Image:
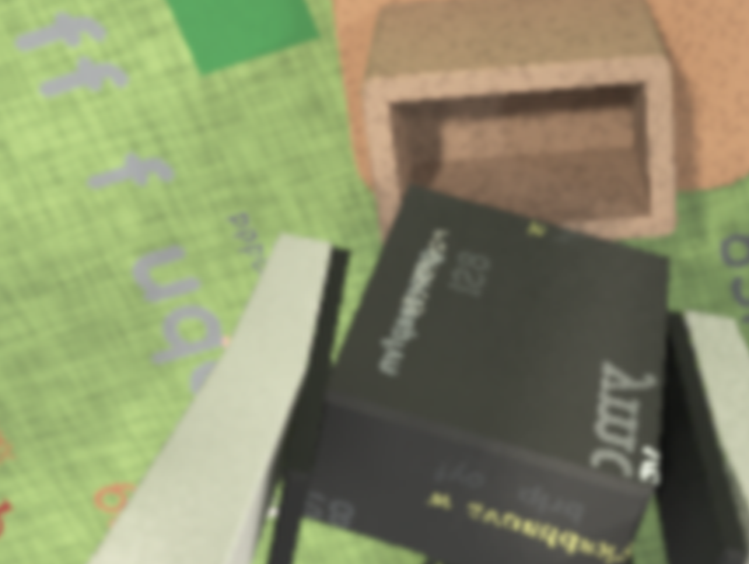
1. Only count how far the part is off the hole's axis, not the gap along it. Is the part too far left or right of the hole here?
left
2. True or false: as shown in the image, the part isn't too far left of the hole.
False
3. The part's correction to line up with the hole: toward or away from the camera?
Toward
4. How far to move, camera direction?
2 mm toward the camera.
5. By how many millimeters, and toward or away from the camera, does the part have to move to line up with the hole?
2 mm toward the camera.
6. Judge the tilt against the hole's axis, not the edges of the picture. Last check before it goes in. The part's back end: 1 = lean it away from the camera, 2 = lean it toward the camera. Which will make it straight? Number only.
2
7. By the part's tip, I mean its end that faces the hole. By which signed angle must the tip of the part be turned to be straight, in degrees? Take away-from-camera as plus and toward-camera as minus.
+4°
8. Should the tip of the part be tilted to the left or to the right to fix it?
The tip should be tilted to the left.
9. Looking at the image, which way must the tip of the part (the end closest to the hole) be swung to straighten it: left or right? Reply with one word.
left
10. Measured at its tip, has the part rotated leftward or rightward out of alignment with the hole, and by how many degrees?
Rightward, 11°
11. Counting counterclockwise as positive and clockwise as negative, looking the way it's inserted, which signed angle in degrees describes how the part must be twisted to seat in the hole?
17°
